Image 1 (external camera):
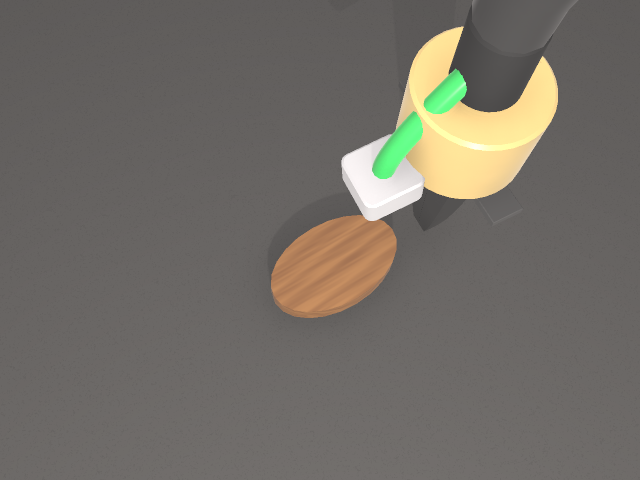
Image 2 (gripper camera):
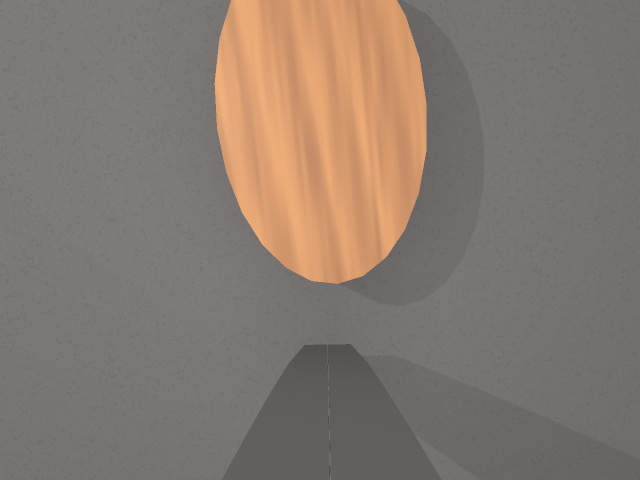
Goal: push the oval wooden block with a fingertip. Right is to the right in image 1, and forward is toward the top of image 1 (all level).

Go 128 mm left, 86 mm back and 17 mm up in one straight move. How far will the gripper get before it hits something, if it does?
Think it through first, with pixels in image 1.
Path of the gripper's tip: [425, 220] to [258, 319]
Height above the table: 10 mm to 27 mm
After 24 mm, a finger hits the oval wooden block at [391, 229].
Answer: About 24 mm
